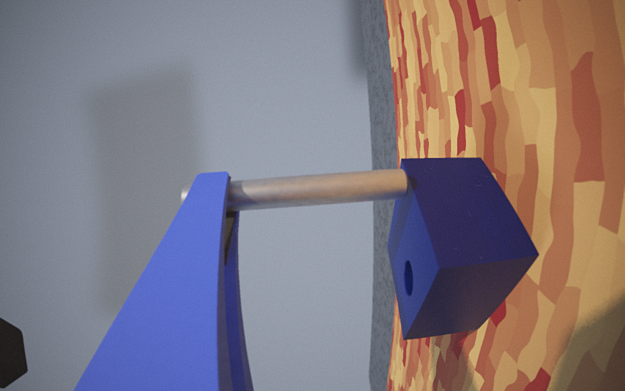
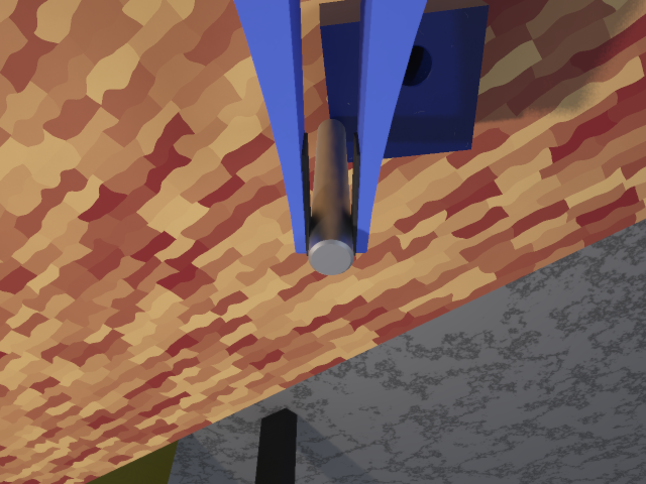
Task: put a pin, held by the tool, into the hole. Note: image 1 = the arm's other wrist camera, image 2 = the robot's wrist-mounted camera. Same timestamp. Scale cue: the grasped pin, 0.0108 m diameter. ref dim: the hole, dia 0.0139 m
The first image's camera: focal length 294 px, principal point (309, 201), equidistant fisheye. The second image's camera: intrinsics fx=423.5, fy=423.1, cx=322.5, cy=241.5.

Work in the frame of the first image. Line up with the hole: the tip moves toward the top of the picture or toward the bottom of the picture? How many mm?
down, 35.3 mm
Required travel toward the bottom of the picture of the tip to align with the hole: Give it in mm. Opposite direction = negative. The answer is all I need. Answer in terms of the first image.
35.3
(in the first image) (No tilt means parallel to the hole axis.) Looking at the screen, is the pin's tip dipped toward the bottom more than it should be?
No
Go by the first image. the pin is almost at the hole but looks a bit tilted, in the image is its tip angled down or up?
its tip is angled up.
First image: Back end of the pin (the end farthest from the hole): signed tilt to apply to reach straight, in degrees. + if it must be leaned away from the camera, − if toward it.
3.5°
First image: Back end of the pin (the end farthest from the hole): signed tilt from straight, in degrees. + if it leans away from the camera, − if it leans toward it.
-3.5°
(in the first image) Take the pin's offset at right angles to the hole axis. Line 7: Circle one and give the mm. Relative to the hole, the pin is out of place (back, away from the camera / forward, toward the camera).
Forward, toward the camera, 10.7 mm
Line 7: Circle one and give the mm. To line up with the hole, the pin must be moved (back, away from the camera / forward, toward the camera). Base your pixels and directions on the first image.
Back, away from the camera, 10.7 mm
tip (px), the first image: (403, 183)
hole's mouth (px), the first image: (408, 278)
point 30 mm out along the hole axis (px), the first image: (331, 283)
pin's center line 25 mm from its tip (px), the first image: (334, 188)
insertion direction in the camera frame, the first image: [1.00, -0.05, -0.07]
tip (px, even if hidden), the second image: (331, 131)
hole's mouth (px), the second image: (412, 66)
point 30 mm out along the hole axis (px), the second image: (429, 98)
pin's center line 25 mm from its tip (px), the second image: (331, 159)
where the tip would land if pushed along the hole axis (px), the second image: (331, 128)
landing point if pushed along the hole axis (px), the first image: (410, 183)
